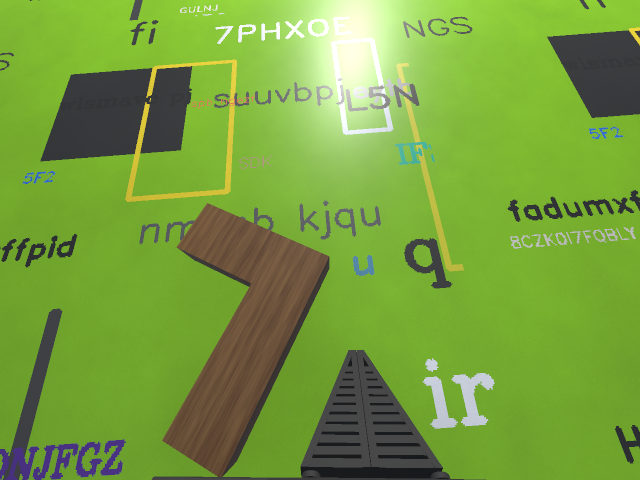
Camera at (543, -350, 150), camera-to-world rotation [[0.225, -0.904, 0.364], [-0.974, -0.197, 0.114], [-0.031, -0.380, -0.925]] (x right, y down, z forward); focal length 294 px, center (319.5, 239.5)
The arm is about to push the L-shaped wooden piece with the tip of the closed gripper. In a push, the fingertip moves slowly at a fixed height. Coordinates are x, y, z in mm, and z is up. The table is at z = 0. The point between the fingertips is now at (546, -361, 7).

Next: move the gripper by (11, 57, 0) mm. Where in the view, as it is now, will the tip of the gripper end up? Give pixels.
(243, 307)

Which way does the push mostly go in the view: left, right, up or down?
left

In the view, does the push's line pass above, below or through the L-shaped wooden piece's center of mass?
Through it

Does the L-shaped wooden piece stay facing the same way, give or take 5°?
Yes.

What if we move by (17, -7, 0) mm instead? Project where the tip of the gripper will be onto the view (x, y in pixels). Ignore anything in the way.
(377, 325)
